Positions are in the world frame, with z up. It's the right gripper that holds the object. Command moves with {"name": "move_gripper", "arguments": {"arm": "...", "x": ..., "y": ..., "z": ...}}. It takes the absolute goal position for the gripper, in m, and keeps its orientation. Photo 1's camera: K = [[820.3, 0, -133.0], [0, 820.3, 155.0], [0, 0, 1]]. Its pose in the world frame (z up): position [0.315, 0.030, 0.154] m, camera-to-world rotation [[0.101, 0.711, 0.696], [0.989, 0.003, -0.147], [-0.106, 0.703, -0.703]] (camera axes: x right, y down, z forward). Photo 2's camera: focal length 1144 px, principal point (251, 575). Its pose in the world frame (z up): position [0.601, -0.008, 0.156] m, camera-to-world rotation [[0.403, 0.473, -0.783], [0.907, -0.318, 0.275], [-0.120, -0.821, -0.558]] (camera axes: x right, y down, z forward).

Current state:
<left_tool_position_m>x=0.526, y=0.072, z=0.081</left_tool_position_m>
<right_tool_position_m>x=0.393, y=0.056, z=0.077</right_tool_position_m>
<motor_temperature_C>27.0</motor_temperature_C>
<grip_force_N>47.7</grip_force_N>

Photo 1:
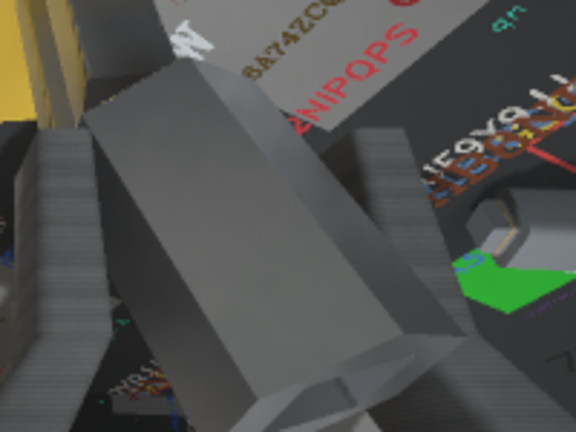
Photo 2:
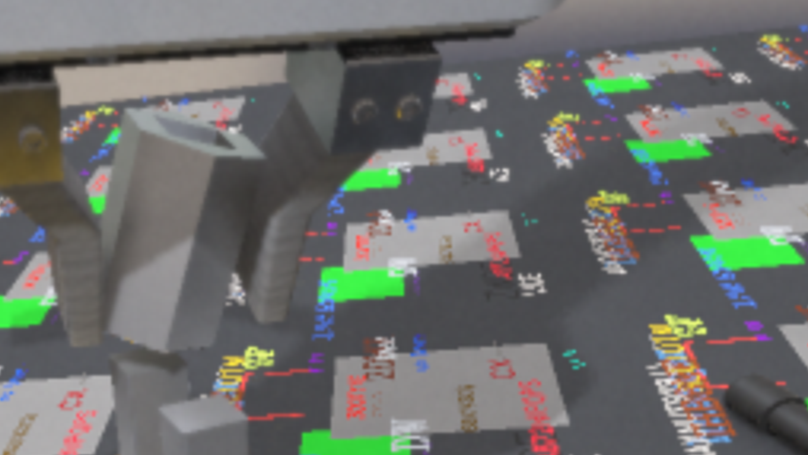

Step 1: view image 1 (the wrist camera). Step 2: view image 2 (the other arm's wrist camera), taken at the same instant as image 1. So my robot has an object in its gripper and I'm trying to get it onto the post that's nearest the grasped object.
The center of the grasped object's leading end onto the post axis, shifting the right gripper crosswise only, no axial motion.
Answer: {"name": "move_gripper", "arguments": {"arm": "right", "x": 0.395, "y": 0.055, "z": 0.077}}
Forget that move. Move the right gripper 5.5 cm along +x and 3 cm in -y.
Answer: {"name": "move_gripper", "arguments": {"arm": "right", "x": 0.448, "y": 0.026, "z": 0.077}}
